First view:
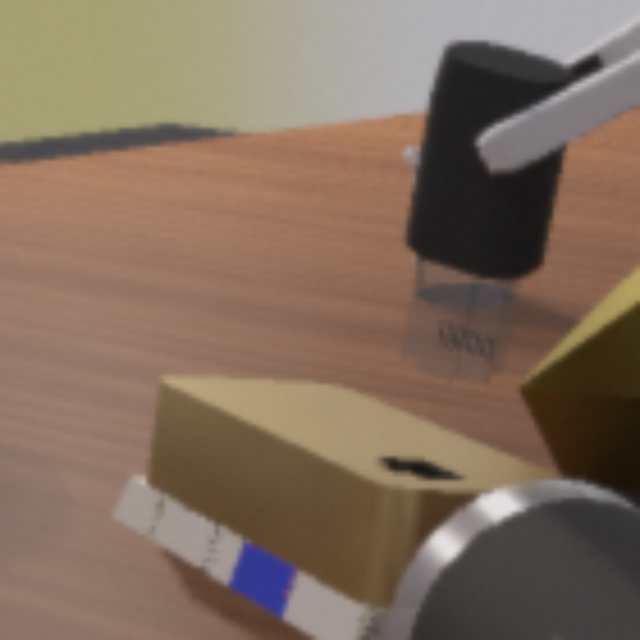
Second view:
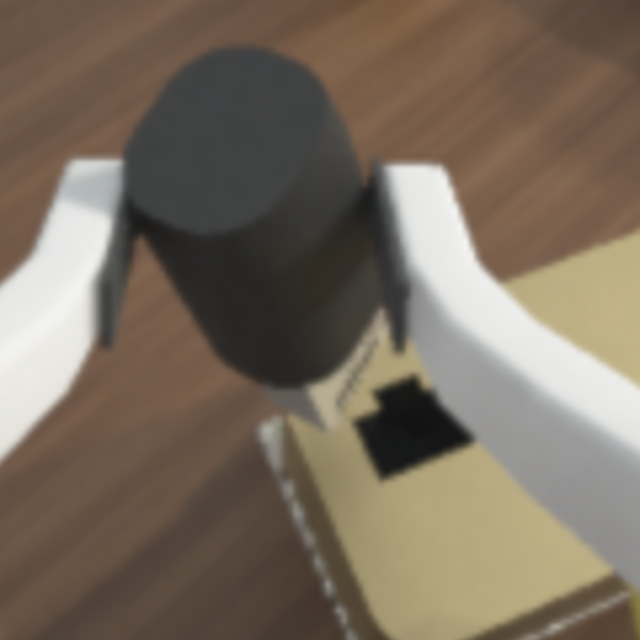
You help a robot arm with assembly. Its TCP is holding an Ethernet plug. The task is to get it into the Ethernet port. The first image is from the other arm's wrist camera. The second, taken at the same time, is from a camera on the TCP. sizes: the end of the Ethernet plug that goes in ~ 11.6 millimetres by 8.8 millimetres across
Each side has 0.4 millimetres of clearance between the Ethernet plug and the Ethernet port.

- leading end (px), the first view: (452, 364)
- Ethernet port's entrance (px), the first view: (422, 468)
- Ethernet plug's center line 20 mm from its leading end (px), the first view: (480, 218)
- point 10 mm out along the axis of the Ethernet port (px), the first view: (433, 395)
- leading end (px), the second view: (331, 367)
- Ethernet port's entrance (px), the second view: (417, 429)
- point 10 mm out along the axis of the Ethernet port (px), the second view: (428, 392)
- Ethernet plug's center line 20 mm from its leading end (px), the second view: (286, 269)
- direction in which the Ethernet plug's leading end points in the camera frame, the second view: [0.23, 0.60, 0.77]
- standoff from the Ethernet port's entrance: 15.9 mm
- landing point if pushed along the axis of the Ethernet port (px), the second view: (322, 429)
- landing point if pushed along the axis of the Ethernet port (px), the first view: (434, 484)
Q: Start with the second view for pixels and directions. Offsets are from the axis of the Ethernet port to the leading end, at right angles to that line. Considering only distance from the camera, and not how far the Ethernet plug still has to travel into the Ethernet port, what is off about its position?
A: It is too close to the camera
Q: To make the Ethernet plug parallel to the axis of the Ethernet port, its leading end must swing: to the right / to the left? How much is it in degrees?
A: 14 degrees left
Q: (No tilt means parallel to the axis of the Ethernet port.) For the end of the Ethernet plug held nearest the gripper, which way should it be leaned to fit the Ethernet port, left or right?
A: right
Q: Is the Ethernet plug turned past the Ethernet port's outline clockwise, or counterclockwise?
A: counterclockwise
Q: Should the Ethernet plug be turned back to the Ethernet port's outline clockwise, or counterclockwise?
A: clockwise
